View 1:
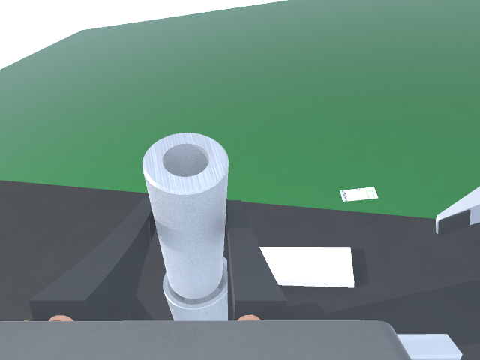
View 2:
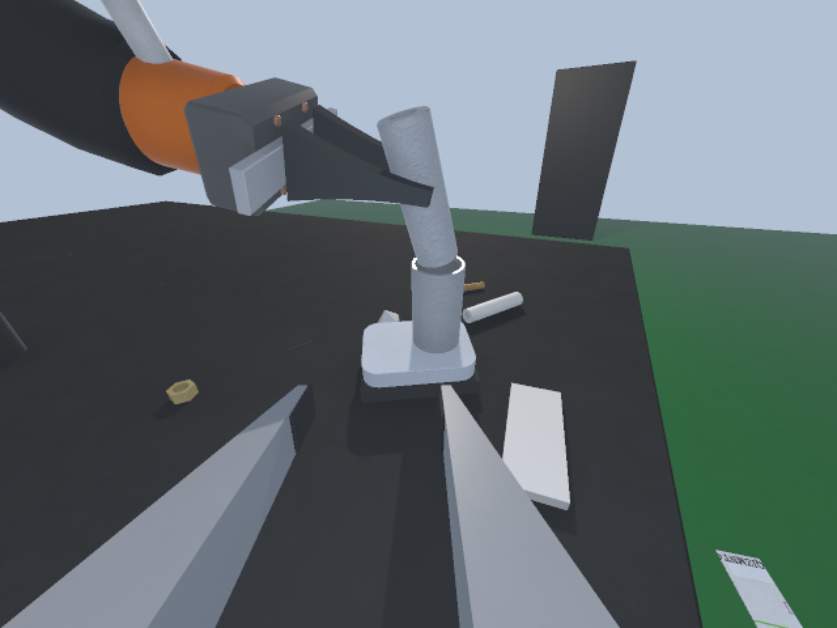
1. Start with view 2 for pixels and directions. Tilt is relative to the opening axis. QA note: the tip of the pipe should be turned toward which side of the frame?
Left
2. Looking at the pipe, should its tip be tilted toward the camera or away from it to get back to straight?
toward
